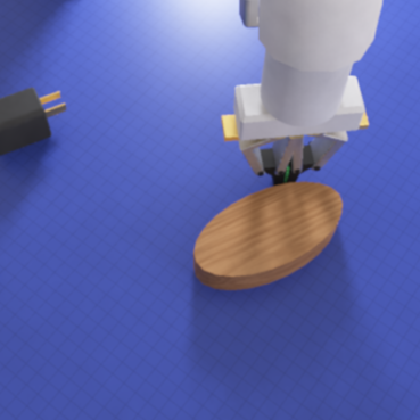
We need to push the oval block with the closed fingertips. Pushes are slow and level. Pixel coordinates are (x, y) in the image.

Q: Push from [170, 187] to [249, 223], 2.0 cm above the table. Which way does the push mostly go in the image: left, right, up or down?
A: right

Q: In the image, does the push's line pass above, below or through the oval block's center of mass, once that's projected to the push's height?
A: Through it

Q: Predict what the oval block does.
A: It slides along with almost no turn.
